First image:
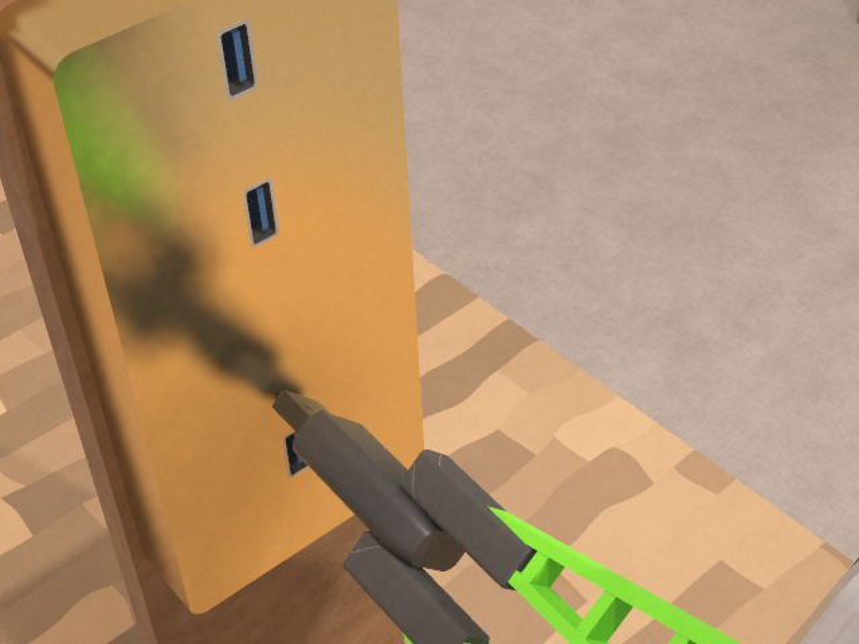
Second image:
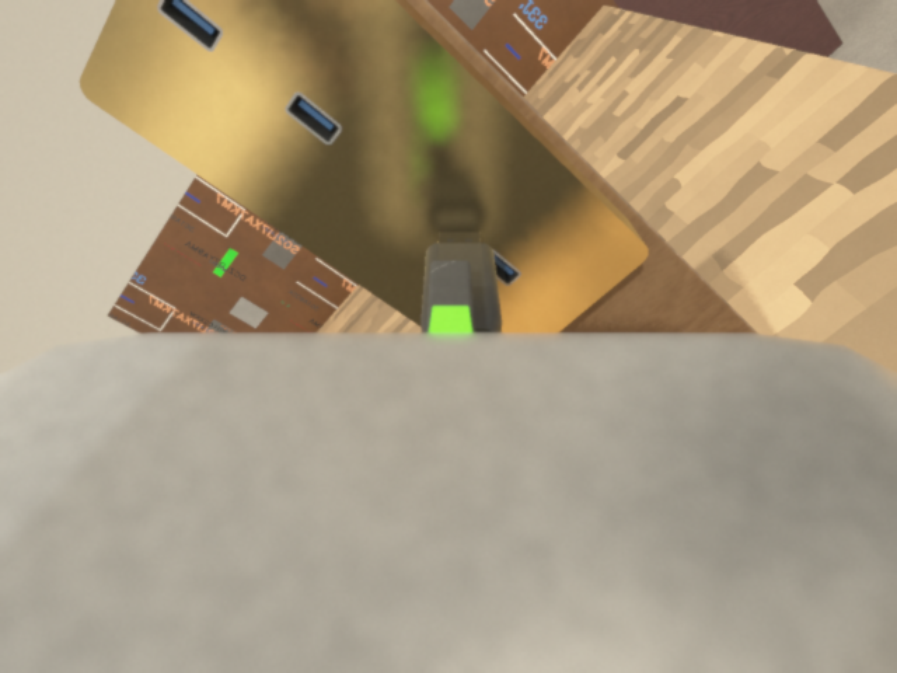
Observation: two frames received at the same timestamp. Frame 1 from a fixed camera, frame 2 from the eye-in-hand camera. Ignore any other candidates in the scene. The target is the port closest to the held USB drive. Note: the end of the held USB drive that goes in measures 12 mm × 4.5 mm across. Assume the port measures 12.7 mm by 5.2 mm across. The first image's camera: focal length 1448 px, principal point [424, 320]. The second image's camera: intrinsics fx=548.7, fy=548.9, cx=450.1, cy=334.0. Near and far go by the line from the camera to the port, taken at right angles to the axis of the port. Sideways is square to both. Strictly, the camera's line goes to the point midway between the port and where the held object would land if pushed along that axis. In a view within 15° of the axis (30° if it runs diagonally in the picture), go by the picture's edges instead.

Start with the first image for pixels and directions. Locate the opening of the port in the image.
[297, 451]
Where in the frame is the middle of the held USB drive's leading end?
[294, 403]
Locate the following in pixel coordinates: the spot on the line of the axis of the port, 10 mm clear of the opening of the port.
[324, 477]
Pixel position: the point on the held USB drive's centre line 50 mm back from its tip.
[440, 551]
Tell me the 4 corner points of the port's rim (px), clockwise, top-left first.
[284, 437], [304, 426], [309, 464], [290, 476]
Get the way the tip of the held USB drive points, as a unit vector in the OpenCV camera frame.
[-0.61, -0.52, 0.60]
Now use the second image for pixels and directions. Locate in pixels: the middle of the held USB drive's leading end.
[459, 238]
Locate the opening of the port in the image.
[499, 267]
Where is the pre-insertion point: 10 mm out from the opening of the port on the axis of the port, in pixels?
[503, 284]
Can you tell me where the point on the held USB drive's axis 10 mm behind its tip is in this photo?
[459, 255]
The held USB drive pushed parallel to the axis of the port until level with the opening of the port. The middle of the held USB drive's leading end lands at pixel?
[458, 235]
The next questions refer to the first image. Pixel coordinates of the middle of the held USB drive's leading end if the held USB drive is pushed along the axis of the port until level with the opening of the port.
[289, 398]
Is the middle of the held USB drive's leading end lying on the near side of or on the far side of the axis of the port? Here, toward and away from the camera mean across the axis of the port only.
Near side
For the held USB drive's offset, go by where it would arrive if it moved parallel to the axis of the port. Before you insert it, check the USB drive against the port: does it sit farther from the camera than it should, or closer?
Closer
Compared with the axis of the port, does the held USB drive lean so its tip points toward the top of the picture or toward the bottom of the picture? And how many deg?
Up, 2°
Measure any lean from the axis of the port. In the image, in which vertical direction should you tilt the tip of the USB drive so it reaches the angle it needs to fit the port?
Down
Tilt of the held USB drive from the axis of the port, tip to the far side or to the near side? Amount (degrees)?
Far side, 1°
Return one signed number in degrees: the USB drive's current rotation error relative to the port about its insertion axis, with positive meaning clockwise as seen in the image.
-42
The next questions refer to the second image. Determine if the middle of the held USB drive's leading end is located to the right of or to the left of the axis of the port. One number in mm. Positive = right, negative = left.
-11
